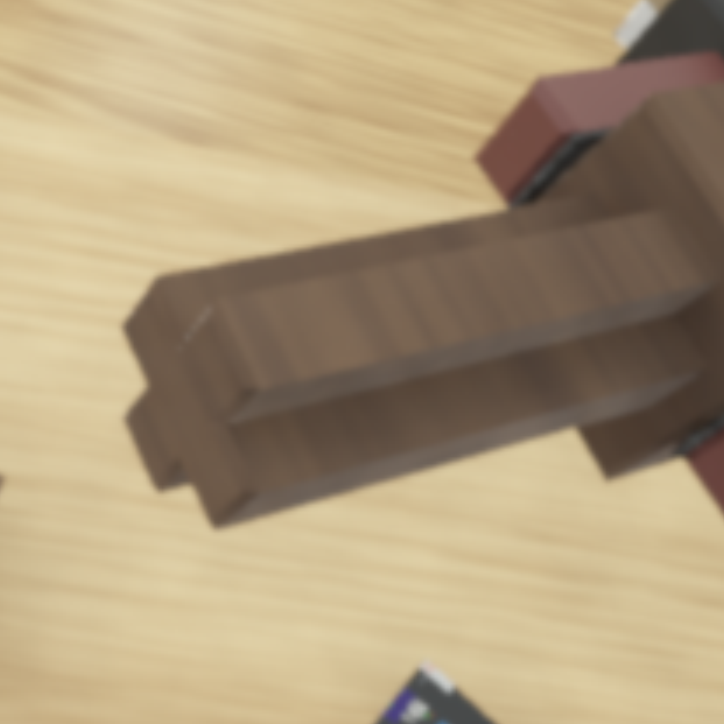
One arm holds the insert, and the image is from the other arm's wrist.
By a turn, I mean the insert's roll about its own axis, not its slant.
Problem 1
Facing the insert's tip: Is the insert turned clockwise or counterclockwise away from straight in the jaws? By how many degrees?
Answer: Clockwise, 4°
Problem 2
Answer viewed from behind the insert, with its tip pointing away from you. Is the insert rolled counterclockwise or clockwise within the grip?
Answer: Counterclockwise
